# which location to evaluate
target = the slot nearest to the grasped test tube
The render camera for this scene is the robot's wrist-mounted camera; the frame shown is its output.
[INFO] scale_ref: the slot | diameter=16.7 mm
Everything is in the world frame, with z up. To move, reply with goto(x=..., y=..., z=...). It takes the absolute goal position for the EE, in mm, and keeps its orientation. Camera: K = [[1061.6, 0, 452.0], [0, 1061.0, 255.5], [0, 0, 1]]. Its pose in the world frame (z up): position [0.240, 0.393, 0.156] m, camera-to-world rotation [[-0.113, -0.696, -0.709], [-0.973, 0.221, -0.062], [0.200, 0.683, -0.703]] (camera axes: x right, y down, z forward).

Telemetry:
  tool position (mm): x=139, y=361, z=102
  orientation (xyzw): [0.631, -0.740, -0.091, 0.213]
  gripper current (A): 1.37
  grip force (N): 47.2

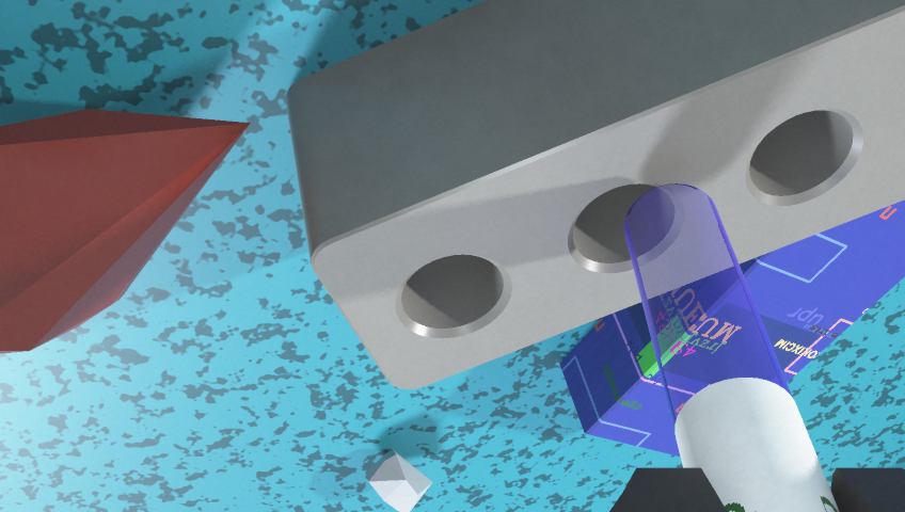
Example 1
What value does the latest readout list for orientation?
[0.631, -0.740, -0.091, 0.213]
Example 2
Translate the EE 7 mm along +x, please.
goto(x=146, y=361, z=102)
